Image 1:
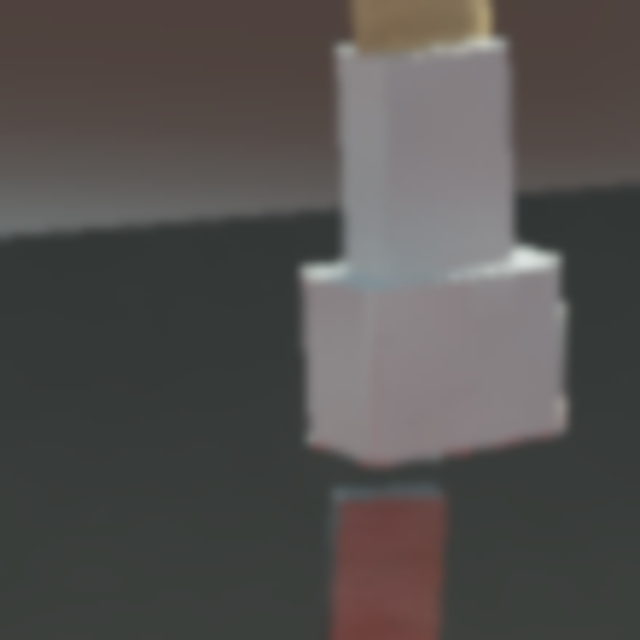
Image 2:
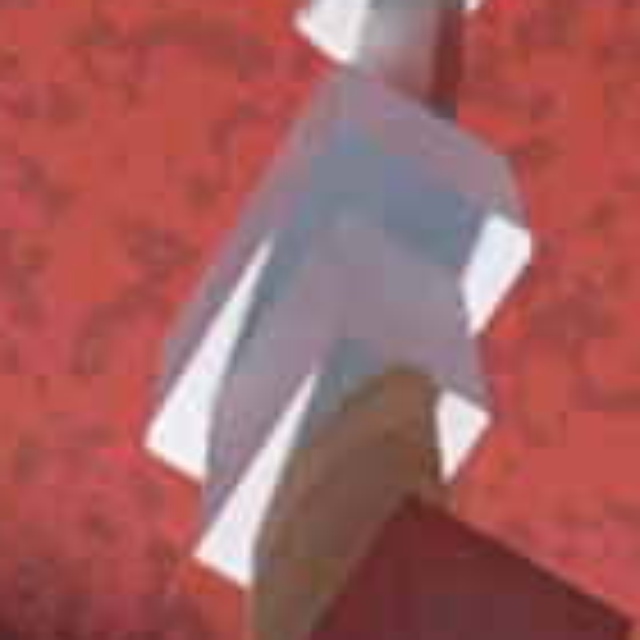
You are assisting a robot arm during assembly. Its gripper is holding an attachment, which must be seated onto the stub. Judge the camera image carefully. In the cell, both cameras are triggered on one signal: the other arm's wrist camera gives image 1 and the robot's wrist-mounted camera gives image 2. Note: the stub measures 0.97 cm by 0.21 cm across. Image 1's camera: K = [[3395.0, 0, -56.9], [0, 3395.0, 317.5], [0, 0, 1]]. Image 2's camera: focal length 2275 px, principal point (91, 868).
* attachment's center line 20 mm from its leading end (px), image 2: (335, 381)
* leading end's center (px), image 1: (436, 437)
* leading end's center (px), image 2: (330, 259)
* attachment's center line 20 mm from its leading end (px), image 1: (428, 206)
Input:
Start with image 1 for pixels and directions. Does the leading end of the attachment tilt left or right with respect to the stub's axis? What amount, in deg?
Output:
6° right
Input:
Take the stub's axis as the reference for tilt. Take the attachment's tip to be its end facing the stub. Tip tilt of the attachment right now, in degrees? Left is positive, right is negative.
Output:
-6°
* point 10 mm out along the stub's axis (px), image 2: (372, 236)
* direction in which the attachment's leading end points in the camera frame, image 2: [0.08, -0.52, 0.85]
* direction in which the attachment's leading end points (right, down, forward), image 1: [0.07, 0.98, 0.20]
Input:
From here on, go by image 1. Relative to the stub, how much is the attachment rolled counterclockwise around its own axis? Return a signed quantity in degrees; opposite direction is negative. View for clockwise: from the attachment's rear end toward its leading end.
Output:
+8
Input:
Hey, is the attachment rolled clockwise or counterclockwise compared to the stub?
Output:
counterclockwise
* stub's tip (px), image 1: (389, 488)
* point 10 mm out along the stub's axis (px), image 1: (396, 374)
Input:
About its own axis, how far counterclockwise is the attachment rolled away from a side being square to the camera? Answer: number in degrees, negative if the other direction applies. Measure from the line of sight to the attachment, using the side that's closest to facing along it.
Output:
+31
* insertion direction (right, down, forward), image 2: [0.16, -0.56, 0.81]
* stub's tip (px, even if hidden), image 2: (383, 176)
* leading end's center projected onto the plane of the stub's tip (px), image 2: (336, 232)
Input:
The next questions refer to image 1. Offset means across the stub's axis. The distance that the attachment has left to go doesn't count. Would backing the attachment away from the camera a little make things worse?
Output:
Yes
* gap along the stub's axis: 4.3 mm
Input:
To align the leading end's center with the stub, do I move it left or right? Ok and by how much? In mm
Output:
3.7 mm left
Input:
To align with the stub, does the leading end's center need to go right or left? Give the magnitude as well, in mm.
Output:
3.7 mm left
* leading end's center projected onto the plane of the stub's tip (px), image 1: (433, 486)
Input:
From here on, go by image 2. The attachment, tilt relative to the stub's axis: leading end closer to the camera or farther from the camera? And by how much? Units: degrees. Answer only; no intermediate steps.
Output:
4° farther
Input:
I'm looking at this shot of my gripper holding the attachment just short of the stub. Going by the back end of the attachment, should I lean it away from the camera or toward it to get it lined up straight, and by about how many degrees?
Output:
Away from the camera, 4°
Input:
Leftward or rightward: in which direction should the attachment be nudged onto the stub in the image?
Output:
Rightward
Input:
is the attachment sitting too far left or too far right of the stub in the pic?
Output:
too far left
